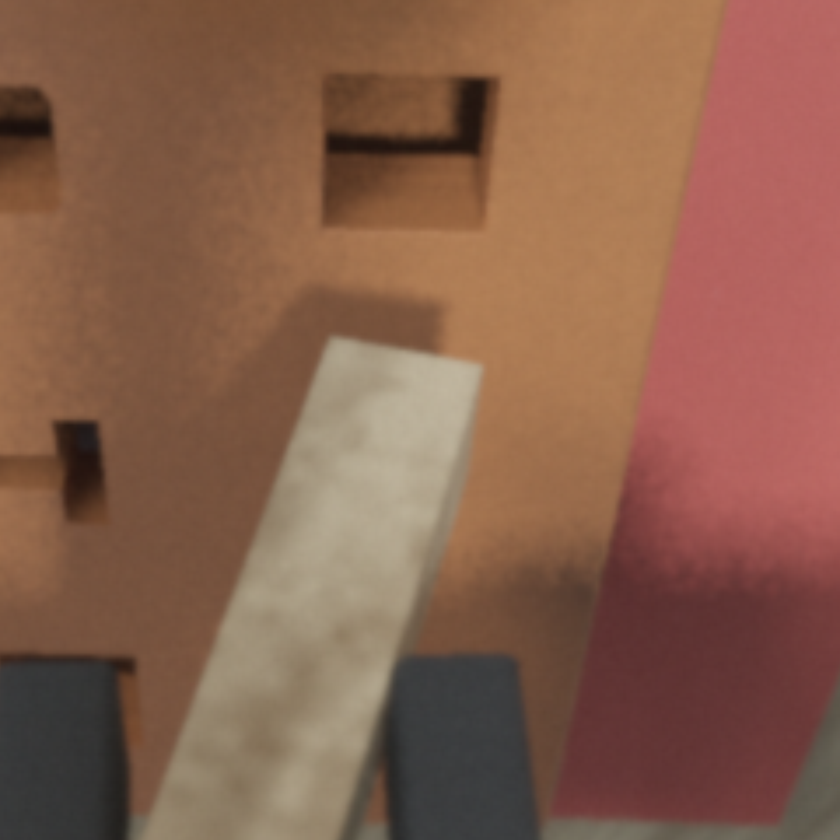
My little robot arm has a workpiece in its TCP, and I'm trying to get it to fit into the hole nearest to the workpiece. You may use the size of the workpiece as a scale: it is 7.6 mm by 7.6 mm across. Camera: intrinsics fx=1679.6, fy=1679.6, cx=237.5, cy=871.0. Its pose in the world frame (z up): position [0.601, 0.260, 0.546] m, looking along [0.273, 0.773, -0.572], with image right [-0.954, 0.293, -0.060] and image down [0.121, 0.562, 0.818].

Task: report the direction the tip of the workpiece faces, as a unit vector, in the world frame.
[-0.24, -0.01, -0.97]
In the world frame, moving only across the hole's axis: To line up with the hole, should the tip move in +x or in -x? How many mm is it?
-x, 1.6 mm
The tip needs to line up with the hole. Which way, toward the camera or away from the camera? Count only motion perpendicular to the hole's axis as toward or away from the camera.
toward
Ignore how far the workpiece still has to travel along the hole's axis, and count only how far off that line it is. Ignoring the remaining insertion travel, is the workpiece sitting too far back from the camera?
Yes.
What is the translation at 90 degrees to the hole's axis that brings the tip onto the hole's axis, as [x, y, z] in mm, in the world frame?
[-1.6, -6.0, 0.0]
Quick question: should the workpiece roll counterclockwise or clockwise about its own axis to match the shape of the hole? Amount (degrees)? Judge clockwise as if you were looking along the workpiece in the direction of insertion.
counterclockwise, 1 degree
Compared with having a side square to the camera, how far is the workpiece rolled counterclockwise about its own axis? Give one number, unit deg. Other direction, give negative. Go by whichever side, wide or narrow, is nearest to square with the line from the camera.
10
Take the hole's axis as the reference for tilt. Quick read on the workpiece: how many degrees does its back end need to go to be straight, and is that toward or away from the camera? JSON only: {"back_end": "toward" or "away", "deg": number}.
{"back_end": "toward", "deg": 4}
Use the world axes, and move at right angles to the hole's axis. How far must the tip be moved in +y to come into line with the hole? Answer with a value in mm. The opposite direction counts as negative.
-6.0
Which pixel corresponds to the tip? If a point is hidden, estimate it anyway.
[401, 409]
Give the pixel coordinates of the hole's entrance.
[407, 158]
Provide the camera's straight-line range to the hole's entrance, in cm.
9.4 cm
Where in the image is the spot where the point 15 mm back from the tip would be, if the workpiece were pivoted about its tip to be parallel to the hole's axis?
[399, 627]
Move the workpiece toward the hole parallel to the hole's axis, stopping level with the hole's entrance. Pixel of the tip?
[402, 263]
